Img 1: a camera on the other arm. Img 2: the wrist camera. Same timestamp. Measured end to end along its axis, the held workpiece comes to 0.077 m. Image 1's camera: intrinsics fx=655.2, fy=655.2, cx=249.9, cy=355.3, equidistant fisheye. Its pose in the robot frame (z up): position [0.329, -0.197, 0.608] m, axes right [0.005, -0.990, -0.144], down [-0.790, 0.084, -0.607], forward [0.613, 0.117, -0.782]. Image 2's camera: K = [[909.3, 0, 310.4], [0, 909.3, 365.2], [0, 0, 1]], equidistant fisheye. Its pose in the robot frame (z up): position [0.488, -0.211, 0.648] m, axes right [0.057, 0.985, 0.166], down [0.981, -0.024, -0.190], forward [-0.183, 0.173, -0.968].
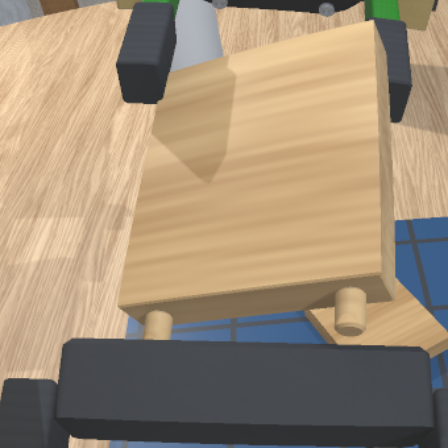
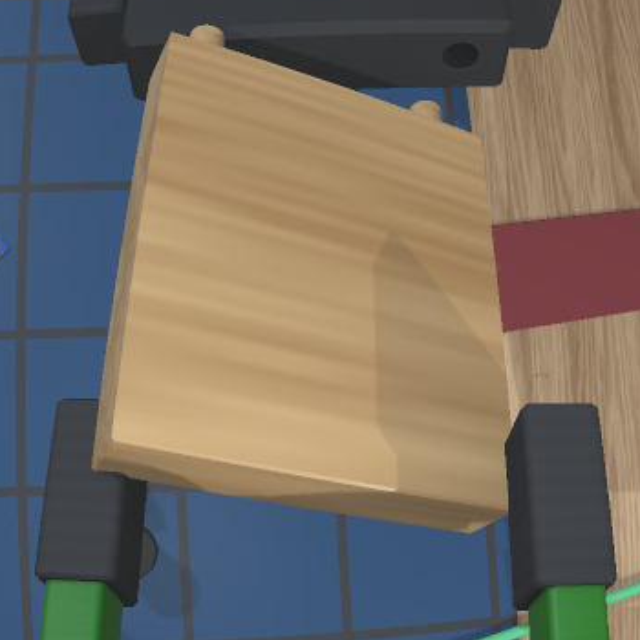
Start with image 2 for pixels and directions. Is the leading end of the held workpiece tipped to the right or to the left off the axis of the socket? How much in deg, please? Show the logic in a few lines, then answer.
Leading end at (320, 72)
50 mm back along its center line: (317, 315)
If it were straight, that would be at (338, 314)
The difference has a component of 21.1 px to the left
At about 6.96 px/mm, that's 21.1 / 6.96 = 3.0 mm
Its back end leans asin(3.0 / 50) = 3° that way, so its leading end points to the right
=> right, 3°
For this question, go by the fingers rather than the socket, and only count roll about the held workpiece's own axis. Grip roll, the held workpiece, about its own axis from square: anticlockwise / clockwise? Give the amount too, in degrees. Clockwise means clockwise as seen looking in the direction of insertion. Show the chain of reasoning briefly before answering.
Across its leading end, its midline runs from (191, 30) to (438, 113)
Square in the fingers, that would run from (185, 73) to (456, 75)
So it's rolled about 25° clockwise
=> clockwise, 25°
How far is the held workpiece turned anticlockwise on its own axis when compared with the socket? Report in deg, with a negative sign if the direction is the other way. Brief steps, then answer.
Across its leading end, its midline runs from (191, 30) to (438, 113)
Matched to the socket, that would run from (185, 73) to (456, 75)
So it's rolled about 25° clockwise
=> -25
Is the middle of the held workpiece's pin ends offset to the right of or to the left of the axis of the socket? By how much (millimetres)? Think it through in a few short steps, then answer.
Leading end at (320, 72), socket at (342, 58)
Gap along the axis ≈ 2.7 mm
Pushed straight in, it lands at (319, 62)
Its miss has a component of 22.8 px to the left
Scale that way ≈ 5.65 px/mm
Offset = 22.8 / 5.65 = 4.0 mm
=> left, 4.0 mm
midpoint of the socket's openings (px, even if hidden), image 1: (224, 352)
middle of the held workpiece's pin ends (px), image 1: (245, 341)
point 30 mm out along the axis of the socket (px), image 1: (230, 219)
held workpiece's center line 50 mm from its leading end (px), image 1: (264, 140)
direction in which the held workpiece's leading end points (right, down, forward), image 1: [-0.08, 0.93, -0.35]
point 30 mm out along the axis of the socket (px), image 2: (355, 187)
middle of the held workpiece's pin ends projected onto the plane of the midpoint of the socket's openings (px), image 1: (245, 354)
